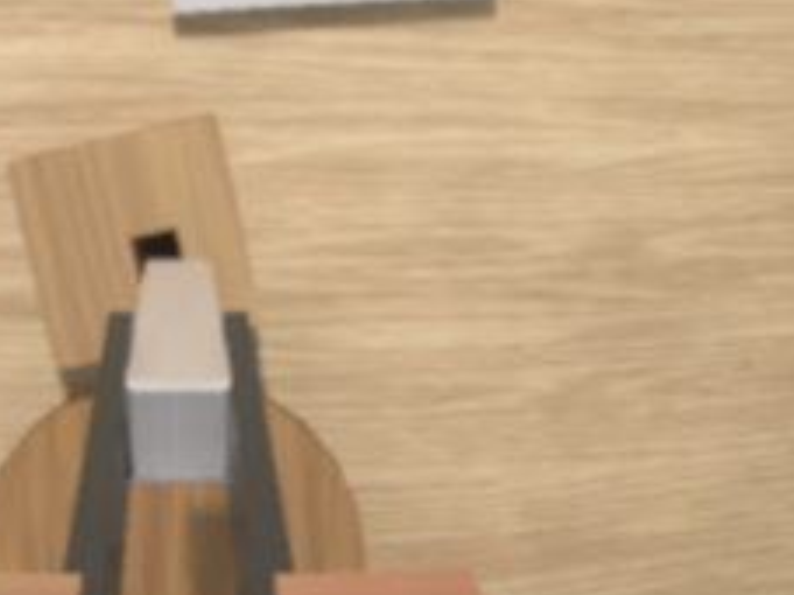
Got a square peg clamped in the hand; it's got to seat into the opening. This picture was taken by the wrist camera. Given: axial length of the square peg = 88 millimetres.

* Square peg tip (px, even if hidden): [178, 292]
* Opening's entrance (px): [158, 256]
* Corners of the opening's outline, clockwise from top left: [129, 239], [175, 228], [186, 274], [140, 284]

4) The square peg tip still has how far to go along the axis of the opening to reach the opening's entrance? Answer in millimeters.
Hard to tell when looking along the axis: roughly 59 to 89 mm. A look from the side would help.
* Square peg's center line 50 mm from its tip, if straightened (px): [176, 349]
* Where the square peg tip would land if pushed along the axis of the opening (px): [180, 240]

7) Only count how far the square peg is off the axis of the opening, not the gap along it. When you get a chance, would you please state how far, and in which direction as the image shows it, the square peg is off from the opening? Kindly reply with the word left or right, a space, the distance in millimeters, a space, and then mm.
right 5 mm

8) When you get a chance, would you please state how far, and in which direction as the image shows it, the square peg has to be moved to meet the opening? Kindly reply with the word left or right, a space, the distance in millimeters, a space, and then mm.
left 5 mm

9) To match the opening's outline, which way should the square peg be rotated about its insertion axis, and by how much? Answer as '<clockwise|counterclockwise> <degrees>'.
counterclockwise 13

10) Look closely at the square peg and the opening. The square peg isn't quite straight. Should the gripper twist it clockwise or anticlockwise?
anticlockwise

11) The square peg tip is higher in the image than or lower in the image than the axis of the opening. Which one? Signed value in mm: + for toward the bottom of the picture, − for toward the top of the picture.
-4

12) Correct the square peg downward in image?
Yes
